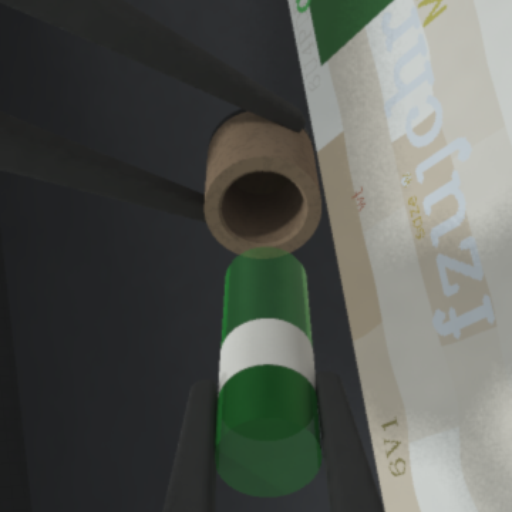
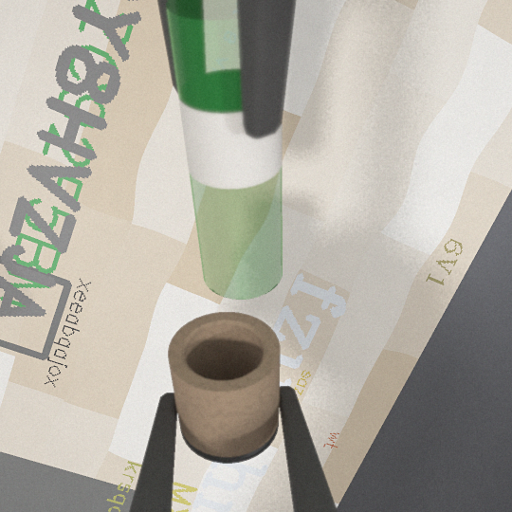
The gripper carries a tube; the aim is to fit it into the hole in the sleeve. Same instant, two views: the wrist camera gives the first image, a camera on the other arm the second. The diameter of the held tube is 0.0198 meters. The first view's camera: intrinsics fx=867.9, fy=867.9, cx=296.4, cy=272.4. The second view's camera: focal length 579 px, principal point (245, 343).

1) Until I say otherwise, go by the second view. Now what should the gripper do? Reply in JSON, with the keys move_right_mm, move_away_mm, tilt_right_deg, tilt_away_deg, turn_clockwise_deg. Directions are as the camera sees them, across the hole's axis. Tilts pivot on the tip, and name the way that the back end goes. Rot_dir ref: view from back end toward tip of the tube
{"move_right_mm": -6.1, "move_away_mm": -3.5, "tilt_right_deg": 2, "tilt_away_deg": 2, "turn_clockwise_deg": 0}
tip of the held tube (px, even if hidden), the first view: (266, 279)
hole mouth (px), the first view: (263, 209)
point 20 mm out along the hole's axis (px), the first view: (265, 251)
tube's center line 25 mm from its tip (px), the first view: (266, 340)
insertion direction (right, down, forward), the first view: [-0.06, -0.56, 0.83]
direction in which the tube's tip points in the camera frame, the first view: [-0.04, -0.53, 0.85]
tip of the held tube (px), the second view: (243, 275)
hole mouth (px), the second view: (224, 348)
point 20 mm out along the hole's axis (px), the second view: (219, 291)
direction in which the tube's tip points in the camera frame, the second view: [0.05, 0.68, 0.73]
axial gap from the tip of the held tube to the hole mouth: 0.0219 m
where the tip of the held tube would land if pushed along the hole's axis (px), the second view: (245, 338)
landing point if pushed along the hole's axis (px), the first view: (263, 232)
